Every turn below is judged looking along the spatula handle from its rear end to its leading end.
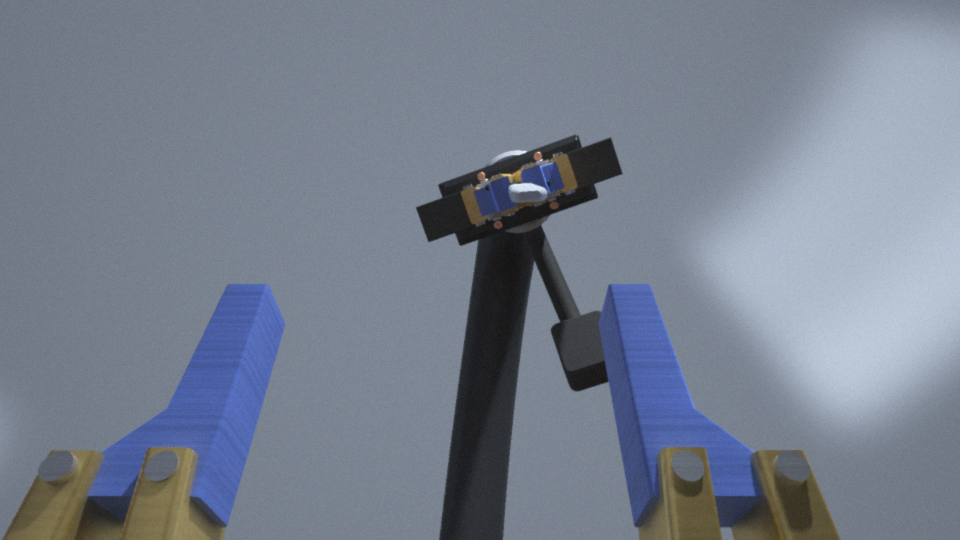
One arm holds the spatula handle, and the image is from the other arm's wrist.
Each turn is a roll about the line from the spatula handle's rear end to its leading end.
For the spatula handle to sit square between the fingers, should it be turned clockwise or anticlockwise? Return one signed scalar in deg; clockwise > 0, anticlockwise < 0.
16
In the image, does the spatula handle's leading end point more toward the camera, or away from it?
Toward
